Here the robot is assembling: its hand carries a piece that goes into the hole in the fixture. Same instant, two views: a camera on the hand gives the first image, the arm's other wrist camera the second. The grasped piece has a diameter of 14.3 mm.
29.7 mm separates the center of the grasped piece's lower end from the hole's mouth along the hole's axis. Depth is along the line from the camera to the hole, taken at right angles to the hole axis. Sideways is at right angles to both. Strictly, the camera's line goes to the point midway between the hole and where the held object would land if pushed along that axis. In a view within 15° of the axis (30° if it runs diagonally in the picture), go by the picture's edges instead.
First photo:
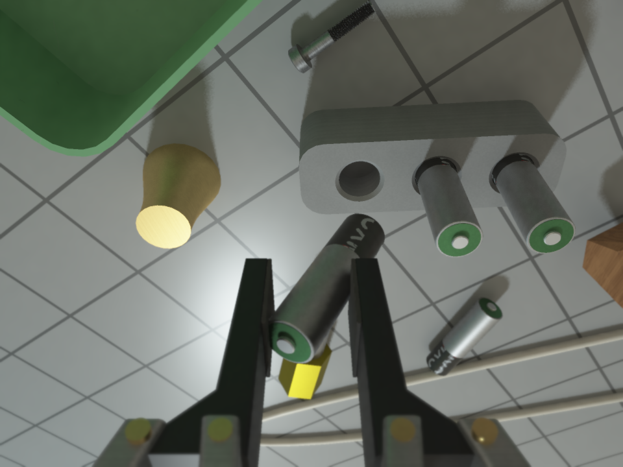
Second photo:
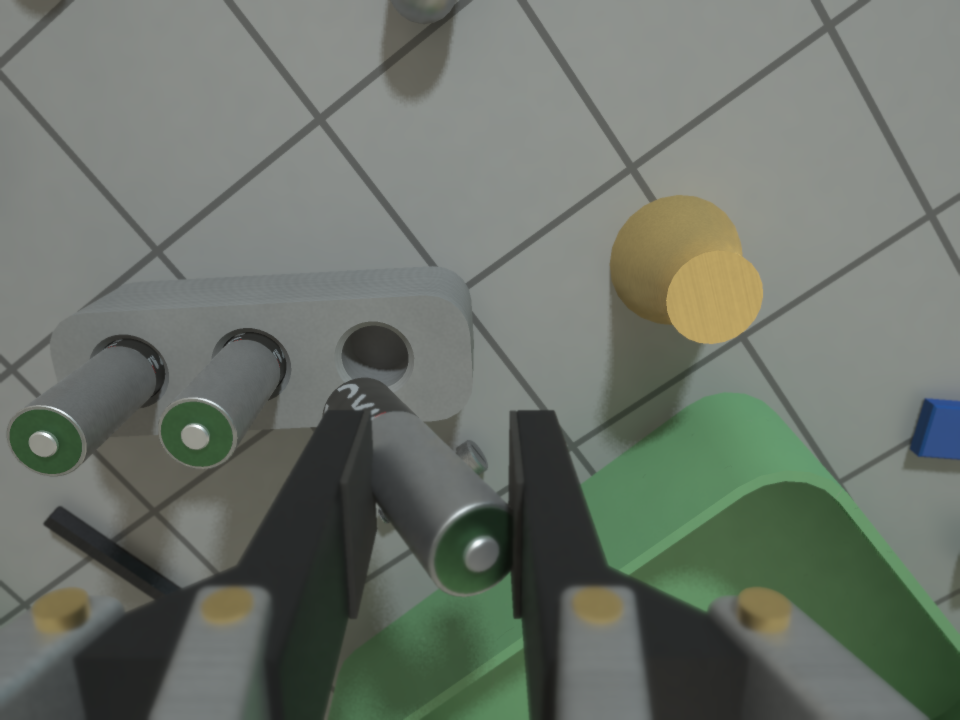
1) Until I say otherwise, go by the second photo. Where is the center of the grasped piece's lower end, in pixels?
(359,412)
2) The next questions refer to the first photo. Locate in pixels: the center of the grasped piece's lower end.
(363,232)
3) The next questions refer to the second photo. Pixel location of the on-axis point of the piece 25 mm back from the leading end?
(409,470)
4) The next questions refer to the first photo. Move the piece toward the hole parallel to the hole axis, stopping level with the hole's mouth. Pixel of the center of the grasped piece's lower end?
(357,181)
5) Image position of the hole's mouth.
(359,181)
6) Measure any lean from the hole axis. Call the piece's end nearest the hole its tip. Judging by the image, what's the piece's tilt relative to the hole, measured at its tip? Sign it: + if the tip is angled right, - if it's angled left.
26.1°
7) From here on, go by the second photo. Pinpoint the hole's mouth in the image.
(374,359)
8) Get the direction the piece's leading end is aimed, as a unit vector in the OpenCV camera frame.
[-0.45, -0.31, 0.84]
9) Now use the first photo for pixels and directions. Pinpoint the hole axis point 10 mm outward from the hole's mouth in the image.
(361,196)
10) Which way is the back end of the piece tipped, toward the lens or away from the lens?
Toward the lens
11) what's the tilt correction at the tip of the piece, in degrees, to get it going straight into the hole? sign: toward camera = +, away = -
+5.4°
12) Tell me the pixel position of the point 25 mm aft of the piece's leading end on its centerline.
(330,280)
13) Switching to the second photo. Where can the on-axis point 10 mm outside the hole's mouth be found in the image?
(368,375)
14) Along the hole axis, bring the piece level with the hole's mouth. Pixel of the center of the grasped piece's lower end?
(378,359)
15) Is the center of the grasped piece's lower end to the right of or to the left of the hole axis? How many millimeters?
Right, 0.8 mm
